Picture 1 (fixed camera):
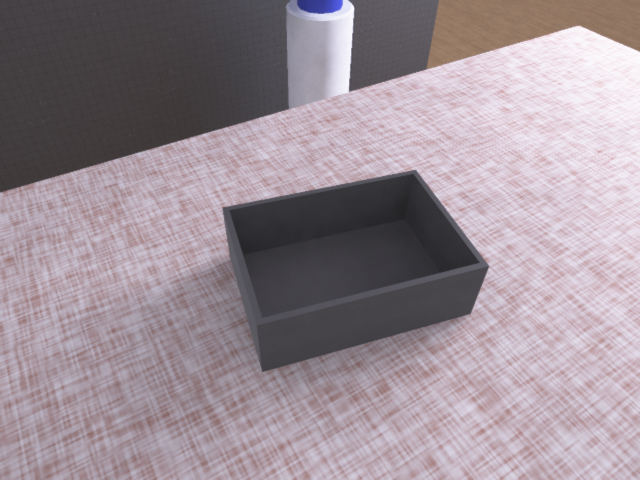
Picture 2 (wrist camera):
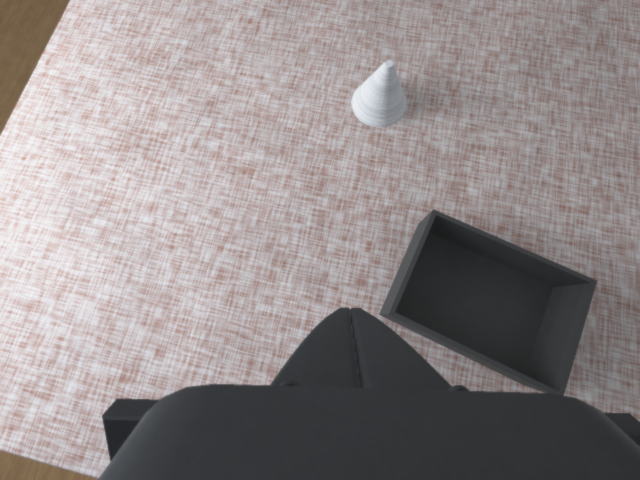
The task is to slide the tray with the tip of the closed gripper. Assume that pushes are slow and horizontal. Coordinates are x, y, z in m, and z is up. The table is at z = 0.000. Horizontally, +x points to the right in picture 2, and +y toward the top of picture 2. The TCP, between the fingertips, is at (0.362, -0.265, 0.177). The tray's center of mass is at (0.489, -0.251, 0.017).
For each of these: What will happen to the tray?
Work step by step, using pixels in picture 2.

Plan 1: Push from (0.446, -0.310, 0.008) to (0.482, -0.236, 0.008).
Center of mass: (476, 299)
Path: (430, 368) to (462, 284)
Looking along the push, its line passes 0.013 m left of the center of mass.
Pushing on the left turns it clockwise.
Answer: It slides, and turns clockwise by about 15° (seen from above).
